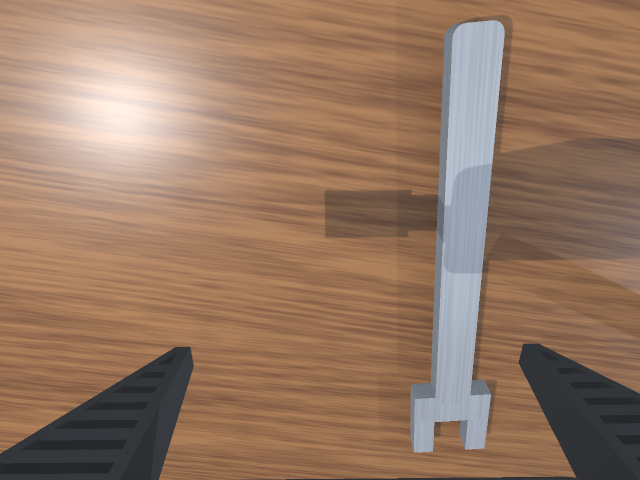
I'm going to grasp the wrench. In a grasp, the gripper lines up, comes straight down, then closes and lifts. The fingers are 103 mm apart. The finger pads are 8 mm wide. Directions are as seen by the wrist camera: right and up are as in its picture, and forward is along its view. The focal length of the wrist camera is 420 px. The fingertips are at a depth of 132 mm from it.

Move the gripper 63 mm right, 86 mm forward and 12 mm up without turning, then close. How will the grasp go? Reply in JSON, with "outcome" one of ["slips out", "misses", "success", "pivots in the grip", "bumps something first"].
{"outcome": "success"}
